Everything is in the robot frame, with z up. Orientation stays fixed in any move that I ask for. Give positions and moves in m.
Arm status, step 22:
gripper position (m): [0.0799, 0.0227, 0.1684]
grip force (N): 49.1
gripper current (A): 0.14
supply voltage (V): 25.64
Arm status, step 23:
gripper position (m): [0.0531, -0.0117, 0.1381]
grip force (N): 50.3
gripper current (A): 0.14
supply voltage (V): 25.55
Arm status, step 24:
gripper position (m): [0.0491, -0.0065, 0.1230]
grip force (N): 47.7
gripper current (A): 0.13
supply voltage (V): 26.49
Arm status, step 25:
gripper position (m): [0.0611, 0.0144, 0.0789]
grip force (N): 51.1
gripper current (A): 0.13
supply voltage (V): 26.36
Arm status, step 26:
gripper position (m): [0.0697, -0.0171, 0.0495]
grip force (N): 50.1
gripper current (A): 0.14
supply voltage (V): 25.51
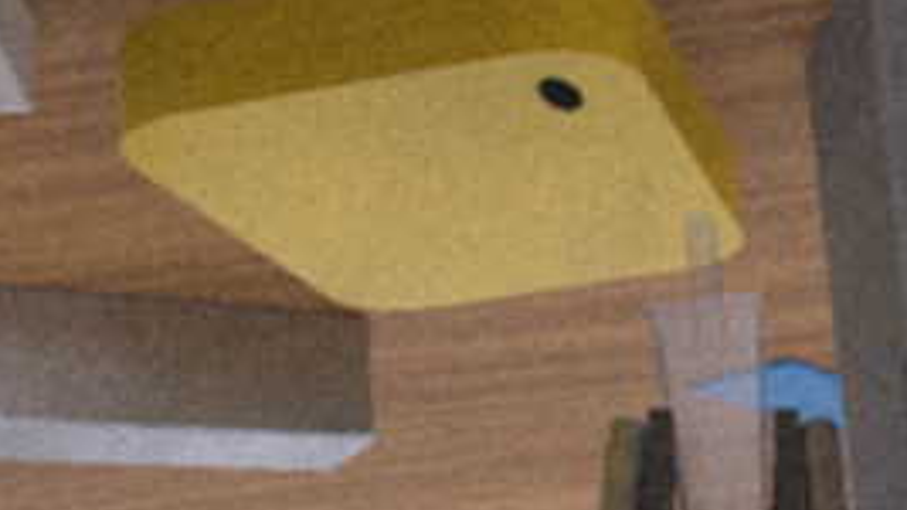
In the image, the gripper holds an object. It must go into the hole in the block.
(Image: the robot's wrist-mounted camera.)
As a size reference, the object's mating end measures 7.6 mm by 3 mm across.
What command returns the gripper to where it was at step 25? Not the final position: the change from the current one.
[-0.0086, 0.0315, 0.0294]

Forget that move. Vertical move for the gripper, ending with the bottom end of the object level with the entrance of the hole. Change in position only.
[0.0000, 0.0000, -0.0145]

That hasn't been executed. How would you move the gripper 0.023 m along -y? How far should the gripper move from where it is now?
[0.0000, -0.0230, 0.0000]
